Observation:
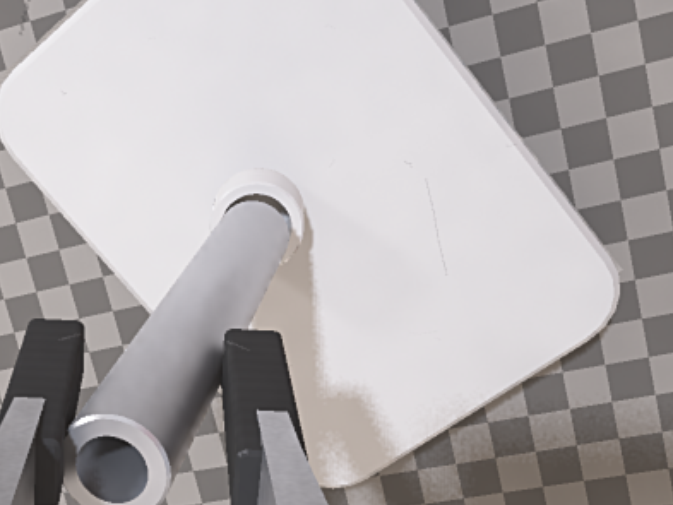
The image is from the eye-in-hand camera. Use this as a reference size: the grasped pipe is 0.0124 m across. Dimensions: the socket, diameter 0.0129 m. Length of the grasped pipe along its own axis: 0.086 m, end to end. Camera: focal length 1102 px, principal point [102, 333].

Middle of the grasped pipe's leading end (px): [253, 235]
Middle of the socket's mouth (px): [256, 228]
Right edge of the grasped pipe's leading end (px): [288, 242]
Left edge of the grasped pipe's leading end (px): [218, 229]
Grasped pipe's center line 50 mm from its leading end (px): [188, 342]
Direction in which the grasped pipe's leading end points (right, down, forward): [0.29, -0.36, 0.89]
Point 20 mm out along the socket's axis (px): [251, 263]
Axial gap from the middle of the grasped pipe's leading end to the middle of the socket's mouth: 11.6 mm
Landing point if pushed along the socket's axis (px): [256, 216]
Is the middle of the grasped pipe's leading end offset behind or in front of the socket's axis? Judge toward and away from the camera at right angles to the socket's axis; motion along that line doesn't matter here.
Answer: In front
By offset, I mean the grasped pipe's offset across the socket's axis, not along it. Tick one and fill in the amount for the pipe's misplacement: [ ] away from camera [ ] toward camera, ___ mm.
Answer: Toward camera, 2.1 mm
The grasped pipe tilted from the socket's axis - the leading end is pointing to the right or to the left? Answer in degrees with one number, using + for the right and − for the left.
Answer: 7
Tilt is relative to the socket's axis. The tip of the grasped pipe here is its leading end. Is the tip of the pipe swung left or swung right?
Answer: It's swung right.
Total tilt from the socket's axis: 7°
